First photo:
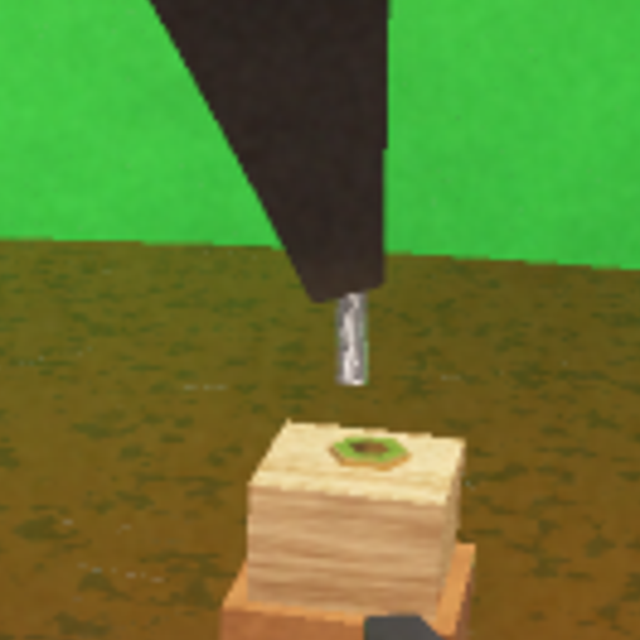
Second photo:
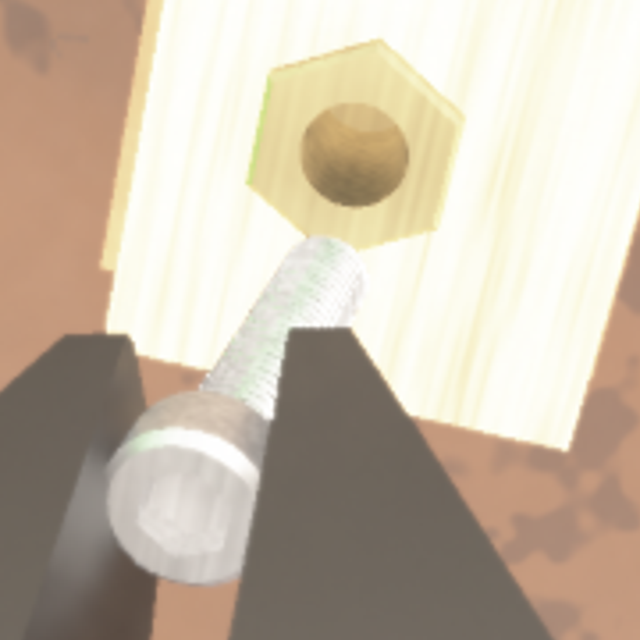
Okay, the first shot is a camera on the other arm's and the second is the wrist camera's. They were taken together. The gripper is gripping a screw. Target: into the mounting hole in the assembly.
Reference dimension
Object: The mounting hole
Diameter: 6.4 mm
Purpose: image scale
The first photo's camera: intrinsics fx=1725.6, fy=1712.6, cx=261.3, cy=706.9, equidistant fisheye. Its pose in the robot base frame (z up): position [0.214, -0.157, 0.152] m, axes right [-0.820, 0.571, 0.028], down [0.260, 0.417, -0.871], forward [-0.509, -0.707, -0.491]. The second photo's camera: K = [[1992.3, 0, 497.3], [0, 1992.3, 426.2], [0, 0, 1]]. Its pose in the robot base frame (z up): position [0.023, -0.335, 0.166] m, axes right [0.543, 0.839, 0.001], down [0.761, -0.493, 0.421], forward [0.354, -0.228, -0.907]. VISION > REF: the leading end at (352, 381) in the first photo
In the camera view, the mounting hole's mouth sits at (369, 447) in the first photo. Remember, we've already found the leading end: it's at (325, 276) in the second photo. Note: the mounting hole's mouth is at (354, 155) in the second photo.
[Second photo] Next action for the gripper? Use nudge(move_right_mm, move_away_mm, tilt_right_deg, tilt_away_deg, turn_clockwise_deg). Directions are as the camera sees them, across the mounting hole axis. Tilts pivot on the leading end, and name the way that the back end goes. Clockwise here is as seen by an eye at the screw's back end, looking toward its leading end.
nudge(0.1, -3.5, 8, -4, 0)
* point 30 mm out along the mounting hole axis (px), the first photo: (379, 271)
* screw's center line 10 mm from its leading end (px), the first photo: (351, 320)
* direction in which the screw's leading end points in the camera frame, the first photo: [0.02, 0.94, 0.35]
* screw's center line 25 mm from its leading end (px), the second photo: (193, 498)
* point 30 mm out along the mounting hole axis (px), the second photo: (311, 353)
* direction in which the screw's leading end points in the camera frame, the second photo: [0.15, -0.45, 0.88]
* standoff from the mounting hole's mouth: 11.2 mm
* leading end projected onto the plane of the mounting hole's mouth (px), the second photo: (340, 209)
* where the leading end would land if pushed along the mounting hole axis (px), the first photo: (348, 445)

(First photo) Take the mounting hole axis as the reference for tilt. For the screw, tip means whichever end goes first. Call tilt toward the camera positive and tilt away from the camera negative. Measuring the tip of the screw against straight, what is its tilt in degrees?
+9°
